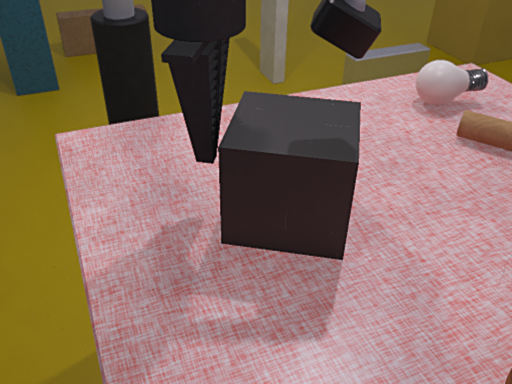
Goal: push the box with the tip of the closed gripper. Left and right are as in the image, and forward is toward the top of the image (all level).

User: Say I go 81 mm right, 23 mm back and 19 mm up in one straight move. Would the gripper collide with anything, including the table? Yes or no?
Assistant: Yes
